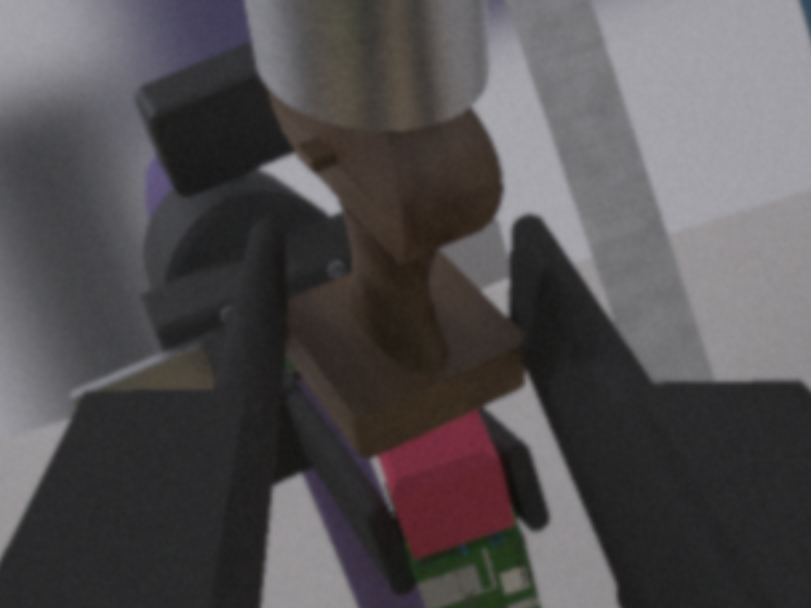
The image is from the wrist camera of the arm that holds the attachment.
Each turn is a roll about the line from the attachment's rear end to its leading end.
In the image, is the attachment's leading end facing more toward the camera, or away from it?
Away
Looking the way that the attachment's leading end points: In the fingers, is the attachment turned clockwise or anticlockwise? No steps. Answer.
Anticlockwise
